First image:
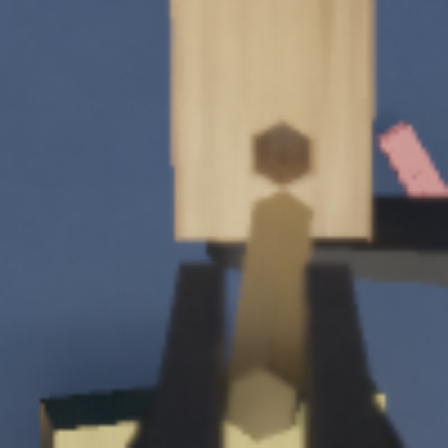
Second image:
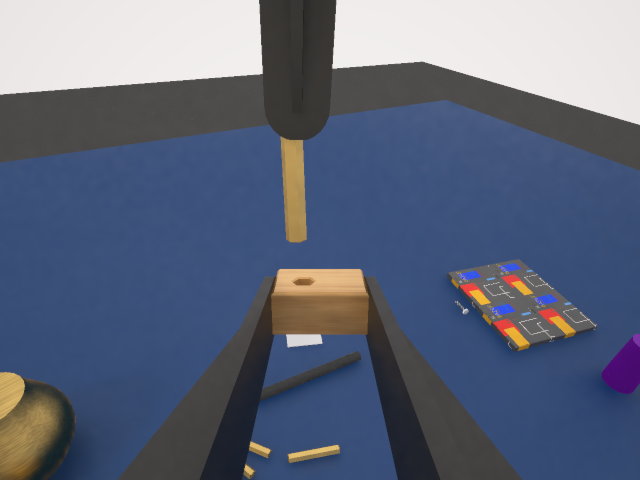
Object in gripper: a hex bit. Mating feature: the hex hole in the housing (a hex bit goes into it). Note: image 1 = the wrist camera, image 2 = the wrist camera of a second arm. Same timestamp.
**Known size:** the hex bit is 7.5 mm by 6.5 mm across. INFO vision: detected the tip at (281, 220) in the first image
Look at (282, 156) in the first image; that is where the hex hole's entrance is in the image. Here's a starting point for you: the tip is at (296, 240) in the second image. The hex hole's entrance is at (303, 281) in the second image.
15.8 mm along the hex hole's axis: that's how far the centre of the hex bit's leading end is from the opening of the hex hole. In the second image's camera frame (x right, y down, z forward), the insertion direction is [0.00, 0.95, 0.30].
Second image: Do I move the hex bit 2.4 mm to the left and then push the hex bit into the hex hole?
No. That move goes the wrong way. Turn the hex bit 7 degrees anticlockwise, as seen from its rear end. Move the hex bit 2.4 mm to the right. Then slide it straight in.
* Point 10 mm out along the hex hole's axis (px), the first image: (281, 182)
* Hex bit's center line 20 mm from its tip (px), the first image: (273, 293)
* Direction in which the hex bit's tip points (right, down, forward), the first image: [0.02, -0.29, 0.96]
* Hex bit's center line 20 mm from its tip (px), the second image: (293, 184)
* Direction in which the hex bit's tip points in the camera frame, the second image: [0.03, 0.96, 0.27]
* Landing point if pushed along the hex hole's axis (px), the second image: (297, 281)
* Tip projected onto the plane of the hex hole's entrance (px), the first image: (282, 175)
